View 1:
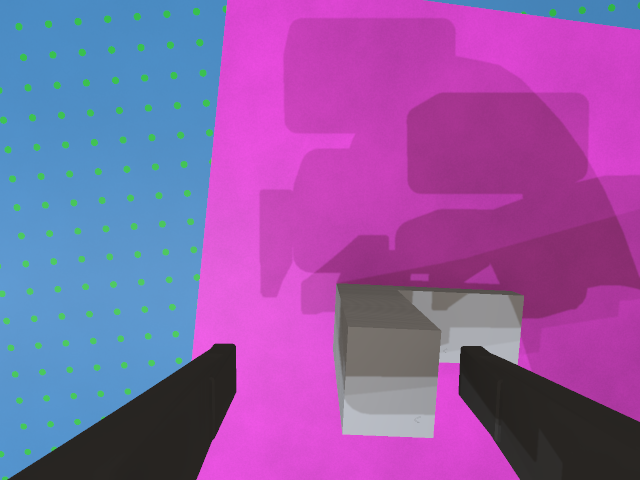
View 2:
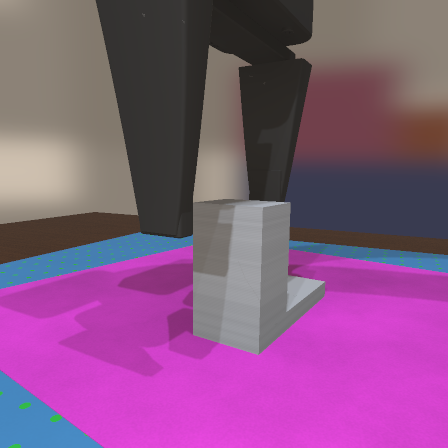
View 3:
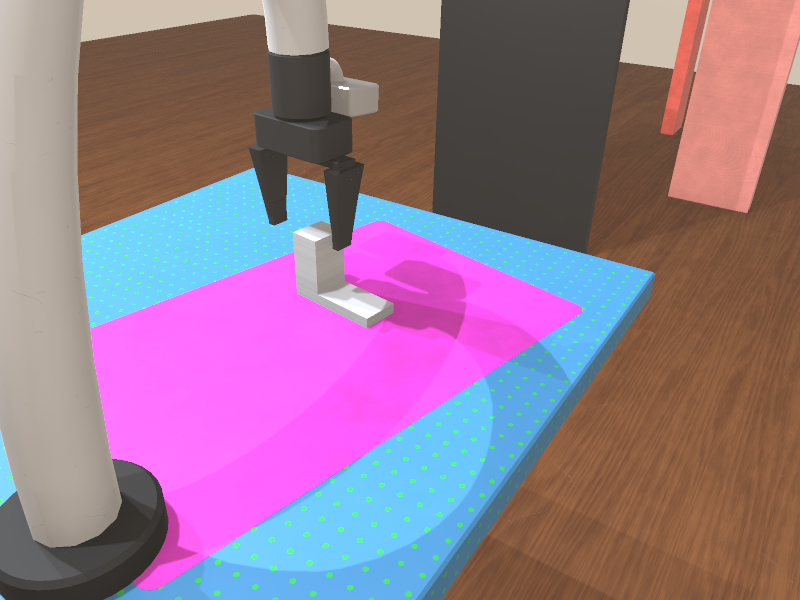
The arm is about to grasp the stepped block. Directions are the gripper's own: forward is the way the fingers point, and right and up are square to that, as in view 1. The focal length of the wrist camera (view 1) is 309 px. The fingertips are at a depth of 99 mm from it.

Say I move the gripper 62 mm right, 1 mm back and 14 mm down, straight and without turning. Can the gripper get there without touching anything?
No
